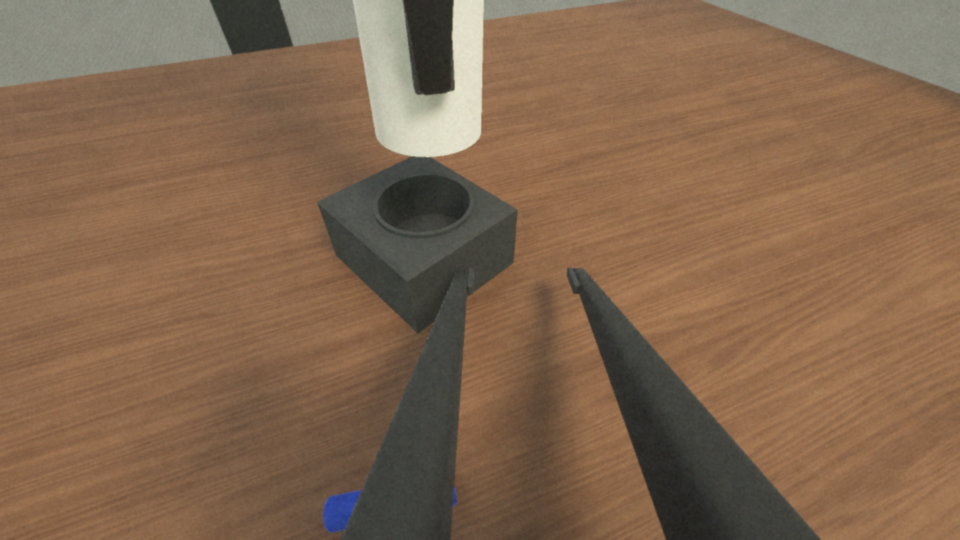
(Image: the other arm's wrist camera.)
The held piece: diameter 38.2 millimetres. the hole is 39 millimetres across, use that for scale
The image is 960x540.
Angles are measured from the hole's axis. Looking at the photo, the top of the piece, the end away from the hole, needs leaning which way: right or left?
left

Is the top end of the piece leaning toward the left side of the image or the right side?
Right side

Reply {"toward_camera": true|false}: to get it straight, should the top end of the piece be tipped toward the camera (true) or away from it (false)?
{"toward_camera": true}

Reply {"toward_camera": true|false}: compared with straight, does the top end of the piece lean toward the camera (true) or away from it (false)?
{"toward_camera": false}

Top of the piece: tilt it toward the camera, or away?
Toward

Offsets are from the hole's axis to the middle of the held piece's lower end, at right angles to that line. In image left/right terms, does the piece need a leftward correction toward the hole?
Yes
